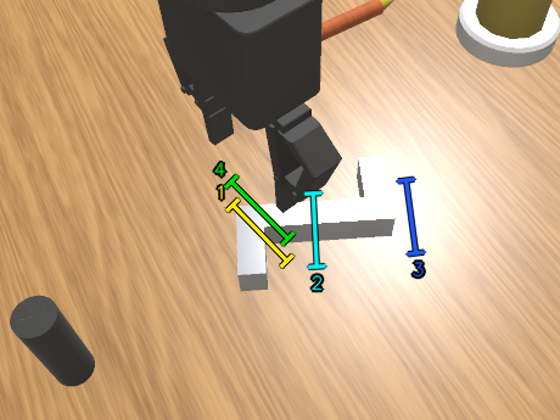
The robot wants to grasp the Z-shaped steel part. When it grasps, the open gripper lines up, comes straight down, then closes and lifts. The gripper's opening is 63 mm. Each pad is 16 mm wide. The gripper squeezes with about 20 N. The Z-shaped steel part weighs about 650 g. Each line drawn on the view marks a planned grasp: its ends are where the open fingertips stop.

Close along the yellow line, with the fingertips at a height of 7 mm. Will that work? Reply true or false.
true
